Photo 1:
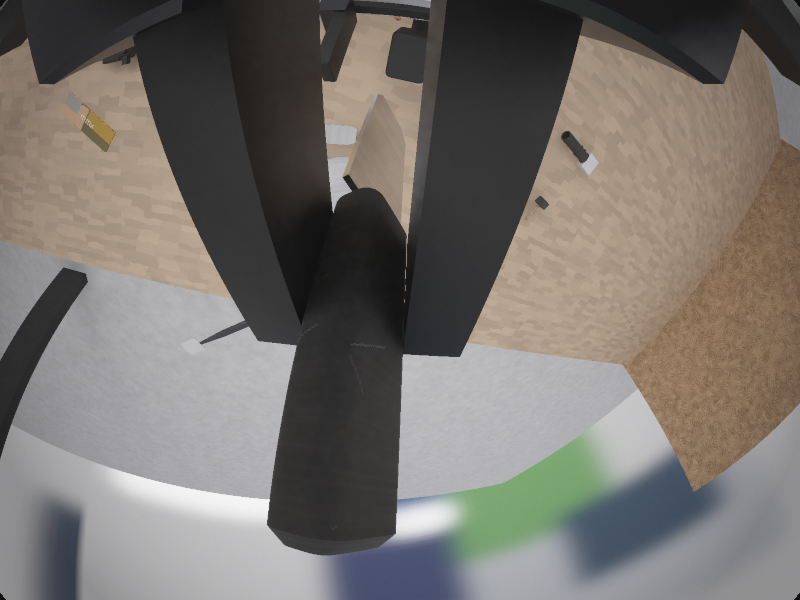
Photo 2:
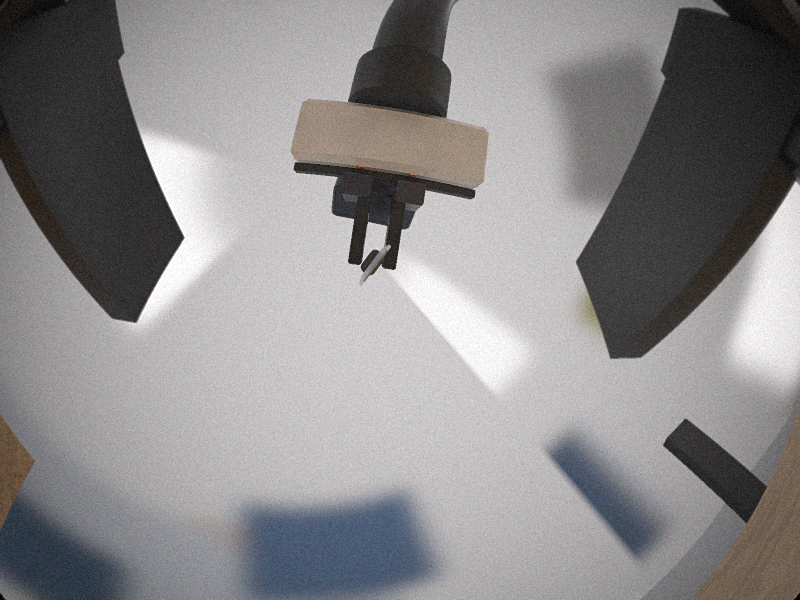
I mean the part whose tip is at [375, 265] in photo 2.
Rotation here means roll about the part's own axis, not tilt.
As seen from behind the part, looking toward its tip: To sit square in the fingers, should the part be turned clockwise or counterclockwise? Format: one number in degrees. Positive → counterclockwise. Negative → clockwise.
-29
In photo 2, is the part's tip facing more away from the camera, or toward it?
toward
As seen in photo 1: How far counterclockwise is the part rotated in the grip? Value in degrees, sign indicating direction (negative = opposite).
+29
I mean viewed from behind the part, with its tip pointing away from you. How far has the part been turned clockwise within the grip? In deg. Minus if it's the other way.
-29
